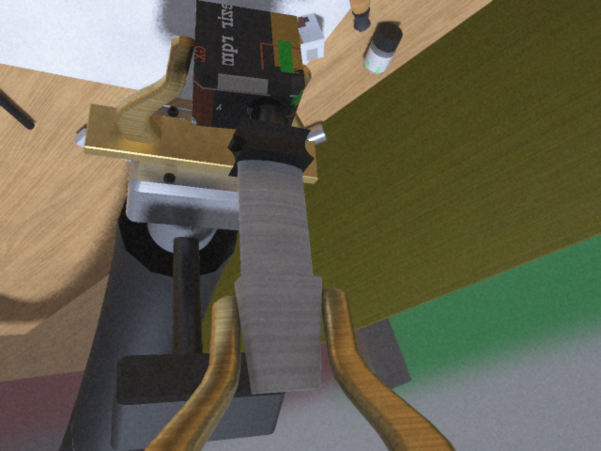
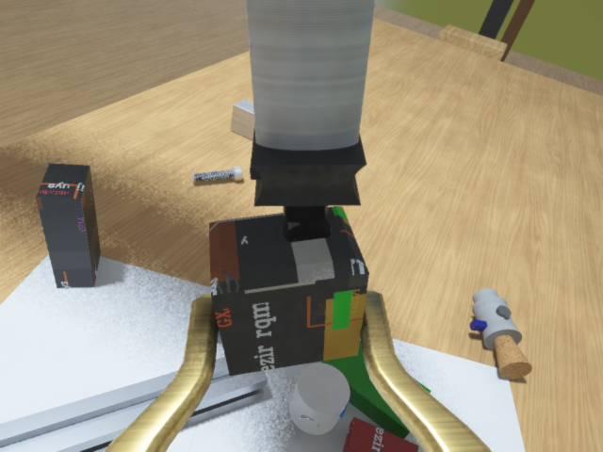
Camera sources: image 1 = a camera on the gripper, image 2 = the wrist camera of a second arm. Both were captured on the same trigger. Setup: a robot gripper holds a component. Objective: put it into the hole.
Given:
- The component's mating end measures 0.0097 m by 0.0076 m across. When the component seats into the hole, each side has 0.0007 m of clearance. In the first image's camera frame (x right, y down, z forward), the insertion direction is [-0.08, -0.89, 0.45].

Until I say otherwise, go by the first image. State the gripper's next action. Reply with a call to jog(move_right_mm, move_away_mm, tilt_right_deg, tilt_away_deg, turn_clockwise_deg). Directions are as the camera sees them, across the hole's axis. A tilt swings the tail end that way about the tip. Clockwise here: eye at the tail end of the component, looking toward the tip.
jog(-0.4, 1.7, 0, -3, -9)
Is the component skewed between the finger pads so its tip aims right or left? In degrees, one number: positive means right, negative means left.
0
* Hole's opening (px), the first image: x=265, y=109
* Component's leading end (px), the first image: x=266, y=113
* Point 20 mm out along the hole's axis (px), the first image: x=268, y=163
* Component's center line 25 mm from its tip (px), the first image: x=271, y=186
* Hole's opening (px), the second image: x=306, y=229
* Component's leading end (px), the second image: x=305, y=214
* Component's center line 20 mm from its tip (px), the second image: x=307, y=136
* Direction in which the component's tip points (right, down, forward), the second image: [0.00, 0.72, 0.69]
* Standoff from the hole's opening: 3 mm
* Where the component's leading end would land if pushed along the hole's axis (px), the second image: x=305, y=224
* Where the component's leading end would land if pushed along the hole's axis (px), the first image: x=266, y=106
